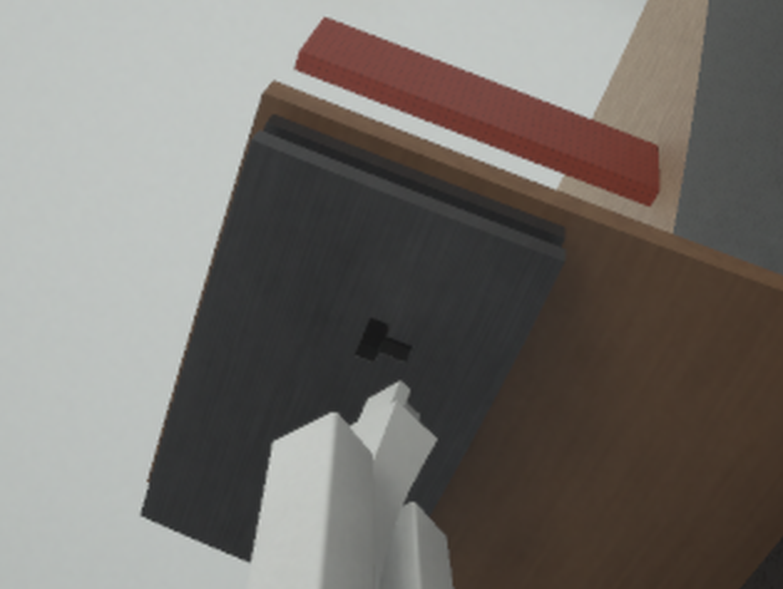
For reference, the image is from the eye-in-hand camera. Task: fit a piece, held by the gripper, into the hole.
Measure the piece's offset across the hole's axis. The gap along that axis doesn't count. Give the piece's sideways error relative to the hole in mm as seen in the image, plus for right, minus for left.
+4.4 mm

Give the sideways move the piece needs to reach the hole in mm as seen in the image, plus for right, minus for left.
-4.4 mm

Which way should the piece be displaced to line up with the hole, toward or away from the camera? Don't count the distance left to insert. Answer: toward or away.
toward

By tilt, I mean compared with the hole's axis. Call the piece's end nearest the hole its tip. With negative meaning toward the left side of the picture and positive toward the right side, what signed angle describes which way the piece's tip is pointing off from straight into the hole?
+4°

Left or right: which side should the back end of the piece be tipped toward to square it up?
Right

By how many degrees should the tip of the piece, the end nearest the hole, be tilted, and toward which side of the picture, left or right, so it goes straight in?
4° to the left

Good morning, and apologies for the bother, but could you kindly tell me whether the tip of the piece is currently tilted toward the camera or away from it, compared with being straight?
Toward

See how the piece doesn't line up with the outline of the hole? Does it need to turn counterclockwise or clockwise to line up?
counterclockwise
